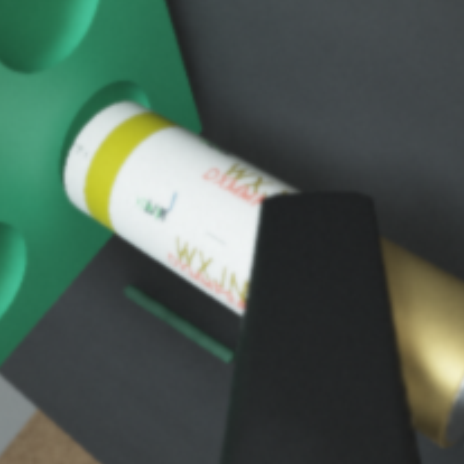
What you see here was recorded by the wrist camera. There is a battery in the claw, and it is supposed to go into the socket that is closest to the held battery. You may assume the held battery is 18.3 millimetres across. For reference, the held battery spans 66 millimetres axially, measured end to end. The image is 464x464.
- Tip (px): (111, 156)
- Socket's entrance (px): (106, 141)
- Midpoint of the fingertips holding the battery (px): (317, 252)
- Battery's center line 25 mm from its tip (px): (233, 229)
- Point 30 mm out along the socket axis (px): (267, 220)
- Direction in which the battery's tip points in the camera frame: [-0.78, -0.41, 0.47]
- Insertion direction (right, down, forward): [-0.85, -0.38, 0.37]
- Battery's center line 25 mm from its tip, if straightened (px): (246, 223)
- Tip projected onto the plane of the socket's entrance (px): (99, 150)

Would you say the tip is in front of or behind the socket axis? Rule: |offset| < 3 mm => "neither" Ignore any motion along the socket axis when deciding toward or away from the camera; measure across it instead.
neither

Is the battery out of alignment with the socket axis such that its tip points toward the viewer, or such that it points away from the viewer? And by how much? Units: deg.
Away, 6°

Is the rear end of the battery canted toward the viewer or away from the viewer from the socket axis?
Toward

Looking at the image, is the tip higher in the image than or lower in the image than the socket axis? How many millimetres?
Lower, 1.7 mm

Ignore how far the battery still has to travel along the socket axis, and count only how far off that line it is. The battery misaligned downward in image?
Yes
